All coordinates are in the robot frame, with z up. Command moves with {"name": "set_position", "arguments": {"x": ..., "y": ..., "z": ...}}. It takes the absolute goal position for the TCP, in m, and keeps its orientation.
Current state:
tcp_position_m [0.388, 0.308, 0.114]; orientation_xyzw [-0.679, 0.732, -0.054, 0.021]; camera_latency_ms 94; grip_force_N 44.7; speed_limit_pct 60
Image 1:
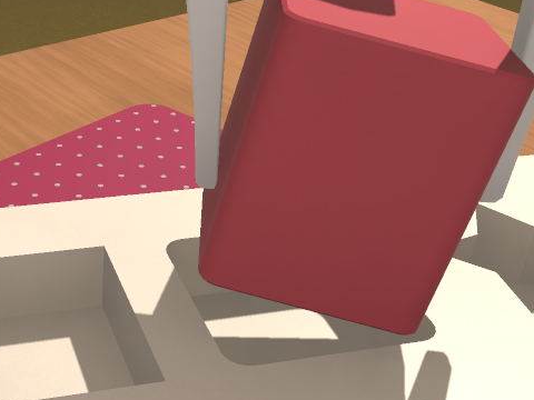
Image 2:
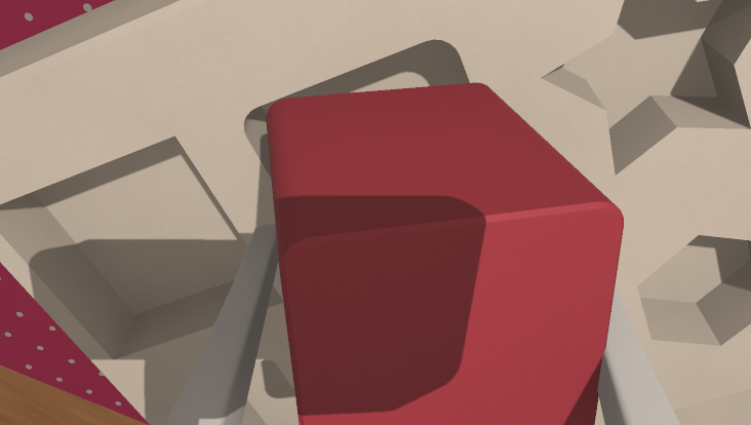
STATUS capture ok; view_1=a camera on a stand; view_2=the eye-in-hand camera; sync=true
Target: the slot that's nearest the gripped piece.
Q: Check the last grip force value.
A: 44.7 N
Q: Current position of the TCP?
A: [0.388, 0.308, 0.114]
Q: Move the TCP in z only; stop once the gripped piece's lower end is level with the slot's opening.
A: {"name": "set_position", "arguments": {"x": 0.388, "y": 0.308, "z": 0.106}}
